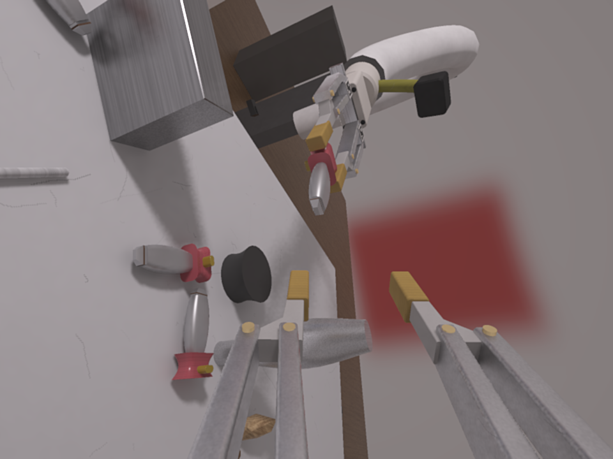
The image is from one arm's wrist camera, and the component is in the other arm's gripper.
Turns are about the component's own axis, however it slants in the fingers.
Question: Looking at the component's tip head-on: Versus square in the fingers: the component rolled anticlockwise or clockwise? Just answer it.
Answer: Clockwise
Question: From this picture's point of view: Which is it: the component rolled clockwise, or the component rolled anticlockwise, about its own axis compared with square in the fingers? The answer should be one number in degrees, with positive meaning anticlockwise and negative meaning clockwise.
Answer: -6
